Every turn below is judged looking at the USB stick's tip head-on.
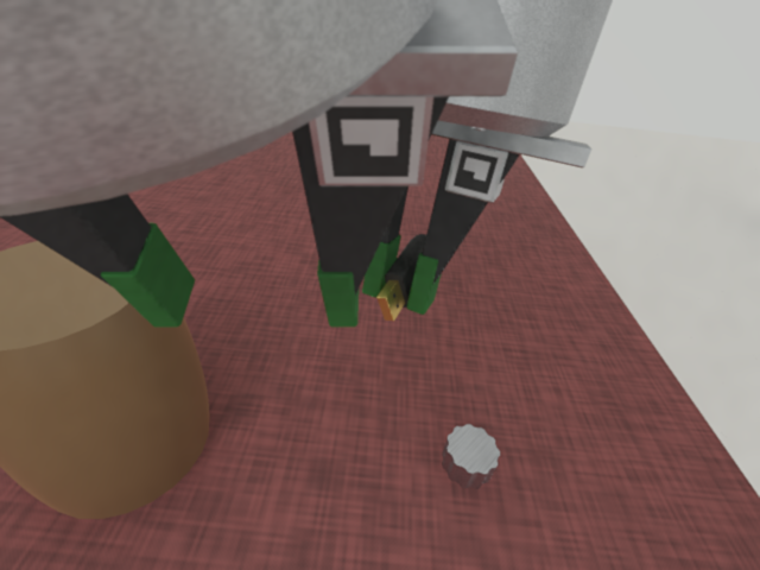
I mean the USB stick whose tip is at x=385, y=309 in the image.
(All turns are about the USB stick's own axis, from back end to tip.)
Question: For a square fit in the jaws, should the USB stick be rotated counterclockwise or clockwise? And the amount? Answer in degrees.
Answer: Clockwise, 21 degrees
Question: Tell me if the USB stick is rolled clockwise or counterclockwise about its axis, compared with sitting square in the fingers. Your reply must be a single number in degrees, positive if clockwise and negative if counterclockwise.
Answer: -21
